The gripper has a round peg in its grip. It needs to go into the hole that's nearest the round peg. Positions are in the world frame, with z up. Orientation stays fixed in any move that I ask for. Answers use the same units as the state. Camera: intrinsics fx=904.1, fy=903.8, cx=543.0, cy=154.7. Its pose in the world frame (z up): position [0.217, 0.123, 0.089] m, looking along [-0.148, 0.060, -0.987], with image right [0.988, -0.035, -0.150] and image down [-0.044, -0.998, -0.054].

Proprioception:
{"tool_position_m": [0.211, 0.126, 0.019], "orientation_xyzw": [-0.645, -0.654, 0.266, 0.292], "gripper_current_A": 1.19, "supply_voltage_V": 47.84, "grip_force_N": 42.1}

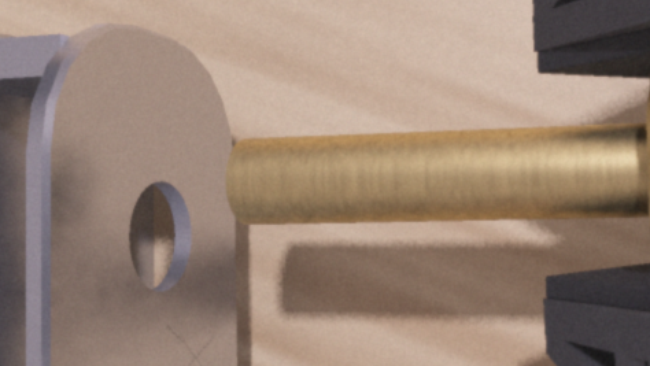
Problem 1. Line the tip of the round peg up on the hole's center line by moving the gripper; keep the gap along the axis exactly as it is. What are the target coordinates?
[0.211, 0.122, 0.018]
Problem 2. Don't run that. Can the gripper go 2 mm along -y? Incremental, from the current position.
[0.000, -0.002, 0.000]
